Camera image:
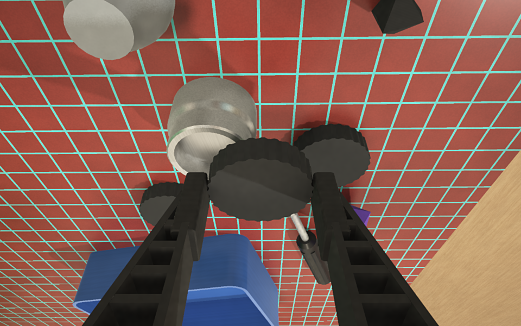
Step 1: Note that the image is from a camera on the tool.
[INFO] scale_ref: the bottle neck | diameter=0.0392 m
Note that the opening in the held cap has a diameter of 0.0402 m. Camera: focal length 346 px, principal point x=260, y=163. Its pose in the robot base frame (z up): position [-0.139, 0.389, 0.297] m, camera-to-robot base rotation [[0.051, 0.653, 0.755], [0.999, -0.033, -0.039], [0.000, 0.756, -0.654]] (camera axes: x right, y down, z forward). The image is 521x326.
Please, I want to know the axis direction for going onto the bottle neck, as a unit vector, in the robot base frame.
[0.00, 0.00, -1.00]

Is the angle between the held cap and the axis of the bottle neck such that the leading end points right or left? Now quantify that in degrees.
0°

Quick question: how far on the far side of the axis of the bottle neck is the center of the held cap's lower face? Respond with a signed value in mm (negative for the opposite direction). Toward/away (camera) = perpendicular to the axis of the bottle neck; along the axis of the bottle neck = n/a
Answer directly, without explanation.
-4.3

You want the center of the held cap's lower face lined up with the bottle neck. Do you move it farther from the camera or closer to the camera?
Farther

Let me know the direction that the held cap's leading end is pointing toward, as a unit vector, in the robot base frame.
[0.00, 0.00, -1.00]

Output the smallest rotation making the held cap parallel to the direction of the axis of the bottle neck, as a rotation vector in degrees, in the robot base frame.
[0, 0, 0]
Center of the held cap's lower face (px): x=260, y=173
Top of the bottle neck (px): x=209, y=157
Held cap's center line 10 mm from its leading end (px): x=260, y=191
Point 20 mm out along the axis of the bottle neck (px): x=204, y=192
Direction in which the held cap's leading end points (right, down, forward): [0.00, -0.76, 0.65]
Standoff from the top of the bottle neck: 11.0 mm
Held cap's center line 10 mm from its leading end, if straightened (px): x=260, y=191
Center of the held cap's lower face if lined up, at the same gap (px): x=206, y=175
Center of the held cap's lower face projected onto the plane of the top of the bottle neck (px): x=260, y=154
